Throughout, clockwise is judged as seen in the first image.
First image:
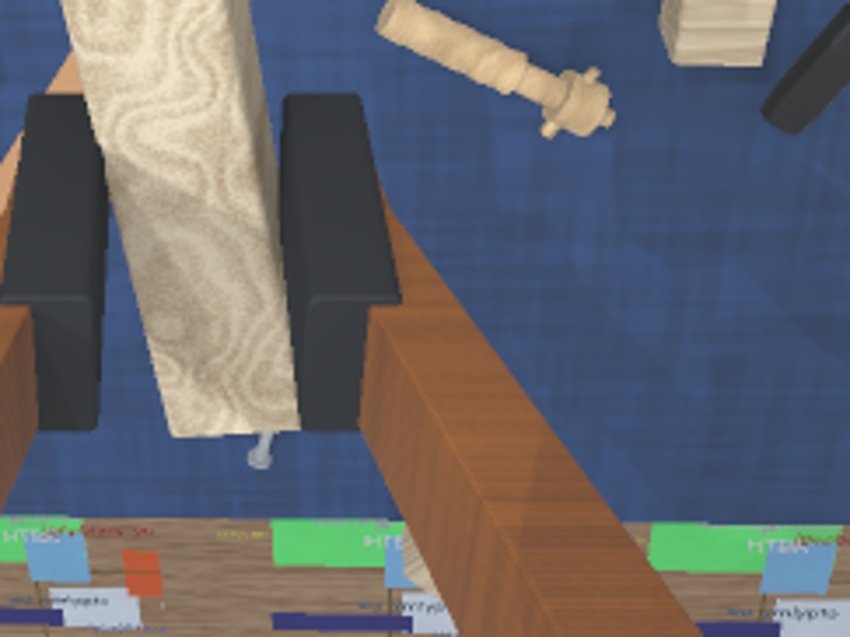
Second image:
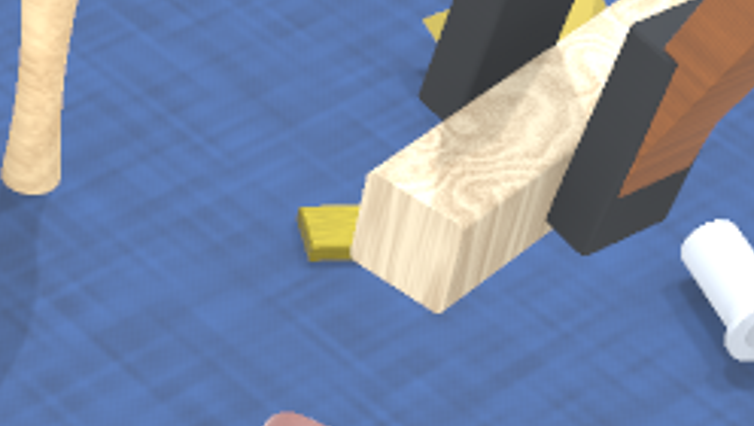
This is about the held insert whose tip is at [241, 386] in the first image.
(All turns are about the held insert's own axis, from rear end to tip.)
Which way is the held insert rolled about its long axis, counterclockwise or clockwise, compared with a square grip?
Clockwise
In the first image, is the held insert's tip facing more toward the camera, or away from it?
Away
